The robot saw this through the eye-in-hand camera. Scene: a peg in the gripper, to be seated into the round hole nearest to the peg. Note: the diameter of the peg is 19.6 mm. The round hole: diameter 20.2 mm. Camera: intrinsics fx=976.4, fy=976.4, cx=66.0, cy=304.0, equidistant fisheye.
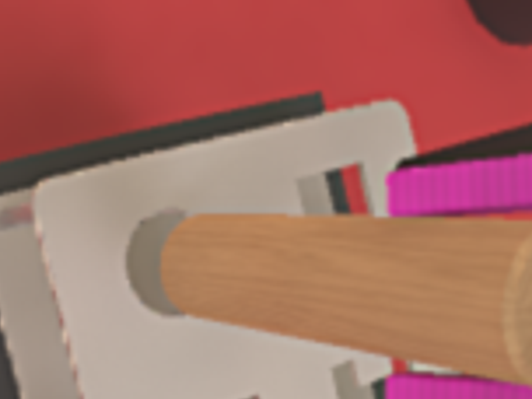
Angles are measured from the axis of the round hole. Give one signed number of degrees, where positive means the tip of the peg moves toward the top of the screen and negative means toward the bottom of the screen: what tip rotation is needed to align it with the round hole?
-5
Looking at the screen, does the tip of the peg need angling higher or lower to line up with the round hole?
Lower
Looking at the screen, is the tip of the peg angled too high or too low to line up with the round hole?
Too high
